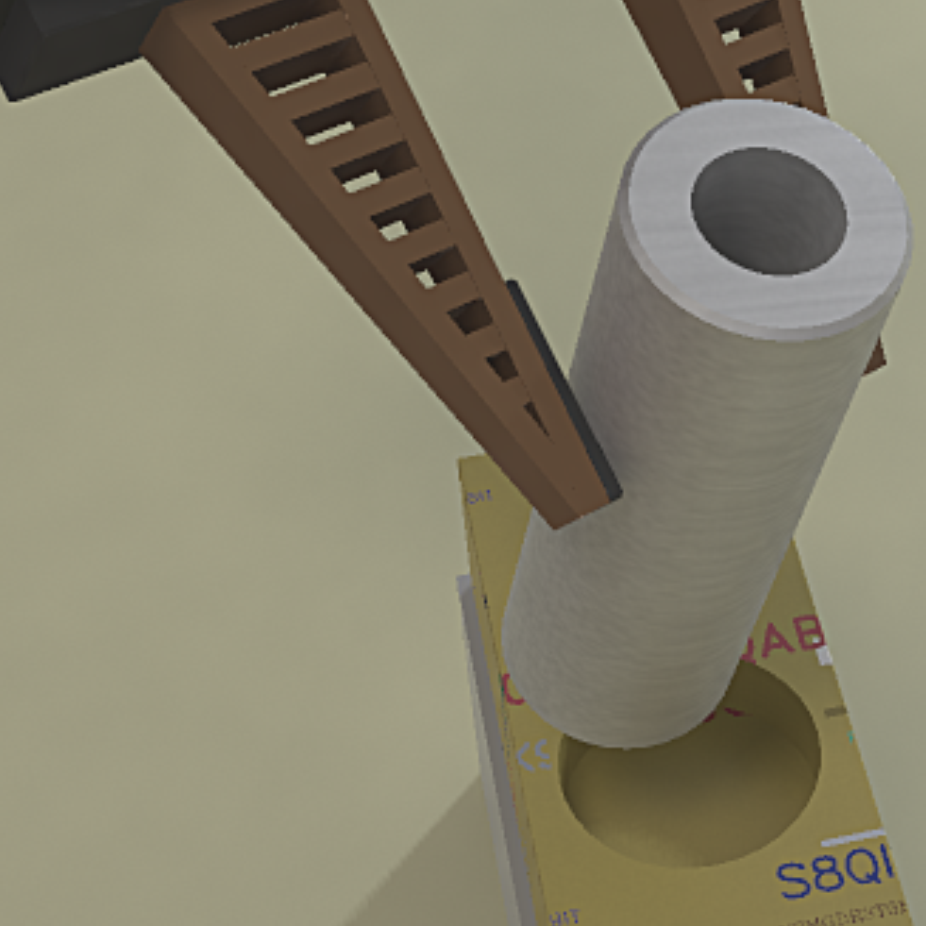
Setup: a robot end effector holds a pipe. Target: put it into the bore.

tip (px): (619, 640)
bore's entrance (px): (690, 755)
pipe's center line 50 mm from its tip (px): (685, 452)
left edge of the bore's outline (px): (557, 764)
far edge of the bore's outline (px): (684, 652)
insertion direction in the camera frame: [-0.06, 0.71, 0.70]
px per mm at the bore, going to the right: 6.9
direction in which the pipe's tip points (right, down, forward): [-0.27, 0.57, 0.78]
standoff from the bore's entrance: 25.4 mm
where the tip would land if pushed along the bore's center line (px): (626, 749)
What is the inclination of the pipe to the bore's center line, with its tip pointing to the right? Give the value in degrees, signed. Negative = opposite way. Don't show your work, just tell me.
-11
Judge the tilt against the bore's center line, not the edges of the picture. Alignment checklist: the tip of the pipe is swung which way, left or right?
left
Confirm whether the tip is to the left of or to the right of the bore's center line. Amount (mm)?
left, 9.2 mm
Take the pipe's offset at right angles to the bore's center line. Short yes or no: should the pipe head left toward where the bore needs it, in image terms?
No
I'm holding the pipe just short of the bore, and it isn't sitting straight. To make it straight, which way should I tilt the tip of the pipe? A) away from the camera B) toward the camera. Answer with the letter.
B
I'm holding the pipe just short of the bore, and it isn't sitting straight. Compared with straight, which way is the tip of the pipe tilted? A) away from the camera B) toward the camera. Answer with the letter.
A
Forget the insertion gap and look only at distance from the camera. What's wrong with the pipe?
Too far from the camera.
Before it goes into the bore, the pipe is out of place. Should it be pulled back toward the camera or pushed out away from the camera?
Pulled back
